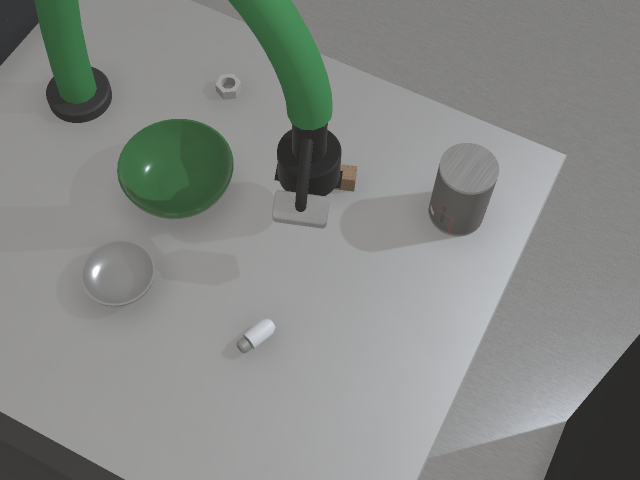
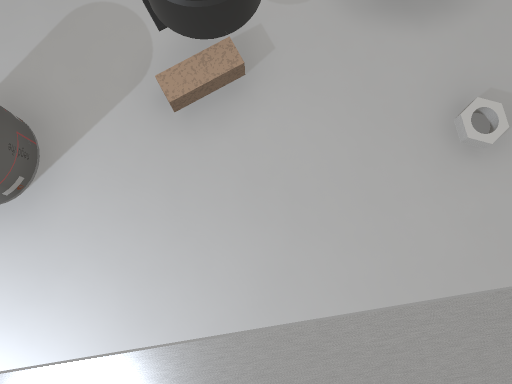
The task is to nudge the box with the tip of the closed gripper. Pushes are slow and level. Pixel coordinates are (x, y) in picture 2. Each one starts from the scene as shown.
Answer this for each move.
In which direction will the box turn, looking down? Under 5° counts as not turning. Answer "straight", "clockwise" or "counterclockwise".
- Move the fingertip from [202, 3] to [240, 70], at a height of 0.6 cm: clockwise
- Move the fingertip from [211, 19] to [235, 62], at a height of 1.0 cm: clockwise
